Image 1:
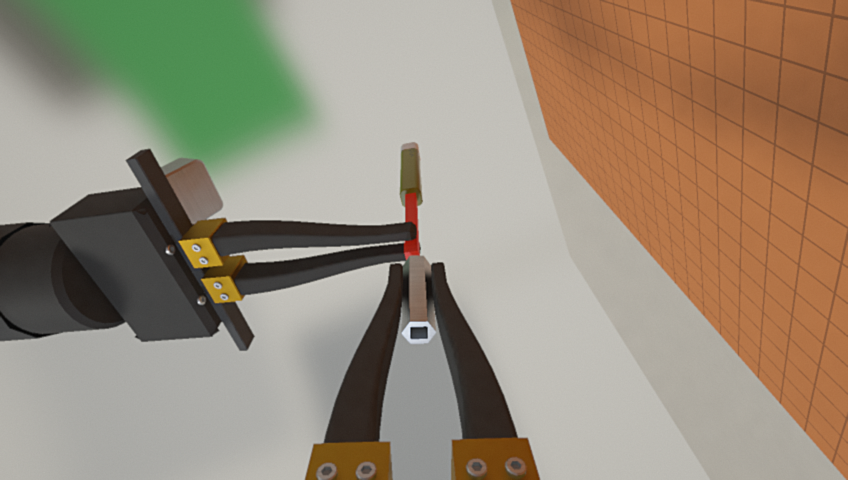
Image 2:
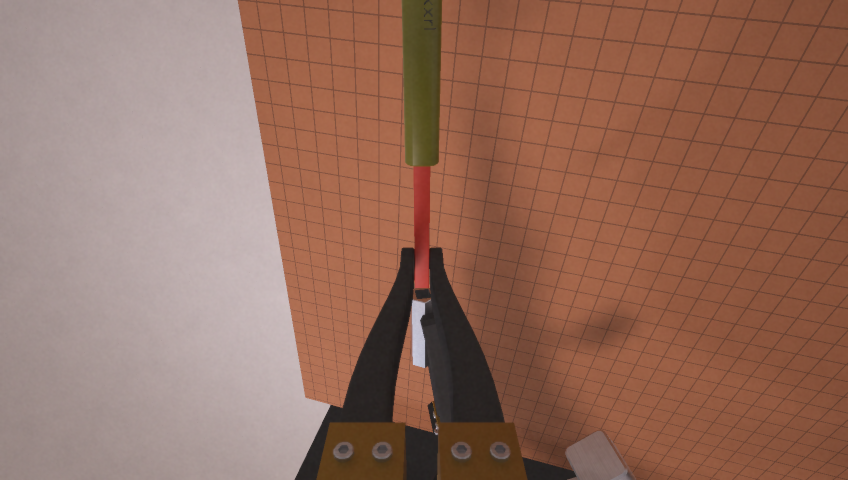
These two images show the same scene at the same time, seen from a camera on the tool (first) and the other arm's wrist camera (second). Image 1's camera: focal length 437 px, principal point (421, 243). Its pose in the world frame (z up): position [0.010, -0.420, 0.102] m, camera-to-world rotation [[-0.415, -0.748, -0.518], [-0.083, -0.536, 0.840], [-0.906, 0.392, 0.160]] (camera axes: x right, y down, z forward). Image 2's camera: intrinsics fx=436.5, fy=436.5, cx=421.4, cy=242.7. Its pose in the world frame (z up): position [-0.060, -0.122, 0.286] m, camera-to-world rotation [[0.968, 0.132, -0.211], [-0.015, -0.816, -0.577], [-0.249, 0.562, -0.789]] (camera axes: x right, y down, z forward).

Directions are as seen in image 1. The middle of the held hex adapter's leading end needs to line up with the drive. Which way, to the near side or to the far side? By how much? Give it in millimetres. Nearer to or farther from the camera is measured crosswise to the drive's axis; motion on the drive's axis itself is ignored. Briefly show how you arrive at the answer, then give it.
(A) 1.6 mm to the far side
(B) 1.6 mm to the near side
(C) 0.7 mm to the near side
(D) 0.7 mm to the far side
Image 1: leading end at (416, 265), drive at (412, 257)
Image 2: leading end at (422, 293), drive at (421, 283)
Let g be the gap along the axis, d the offset away from image 1's camera, and s the offset to the right in image 1
s ≈ 1.9 mm
In image 1 it looks 3.7 mm out along the axis: 0.58 g + 0.81 d - 0.01 s = 3.7
In image 2 it looks 4.7 mm out along the axis: 0.8 g + 0.1 d - 0.6 s = 4.7
Solving: g = 7.4 mm, d = -0.7 mm
=> D

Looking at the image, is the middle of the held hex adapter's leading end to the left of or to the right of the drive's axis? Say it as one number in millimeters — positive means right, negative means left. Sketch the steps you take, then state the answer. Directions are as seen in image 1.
Leading end at (416, 265), drive at (412, 257)
Gap along the axis ≈ 7.4 mm
Pushed straight on, it lands at (416, 255)
Its miss has a component of 4.0 px right
Scale that way ≈ 2.13 px/mm
Offset = 4.0 / 2.13 = 1.9 mm
=> 1.9

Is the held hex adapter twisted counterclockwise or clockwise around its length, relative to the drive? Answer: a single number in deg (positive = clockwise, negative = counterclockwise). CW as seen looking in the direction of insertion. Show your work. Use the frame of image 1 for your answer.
Across its leading end, its midline runs from (403, 265) to (430, 264)
Matched to the drive, that would run from (403, 267) to (429, 263)
So it's rolled about 9° clockwise
=> 9

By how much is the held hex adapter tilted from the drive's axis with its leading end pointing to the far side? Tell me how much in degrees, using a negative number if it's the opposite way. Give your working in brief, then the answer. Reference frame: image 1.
Leading end at (416, 265)
30 mm back along its center line: (418, 310)
If it were straight, that would be at (418, 310)
The difference has a component of 0.0 px to the near side
At about 1.87 px/mm, that's 0.0 / 1.87 = 0.0 mm
Its tail end leans asin(0.0 / 30) = 0° that way
=> 0
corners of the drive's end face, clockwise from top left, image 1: (404, 252), (417, 250), (420, 261), (407, 263)
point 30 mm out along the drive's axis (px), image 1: (413, 299)
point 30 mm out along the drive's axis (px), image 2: (421, 332)
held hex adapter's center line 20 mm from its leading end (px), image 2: (422, 326)
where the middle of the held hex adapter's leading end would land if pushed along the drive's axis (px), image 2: (422, 281)
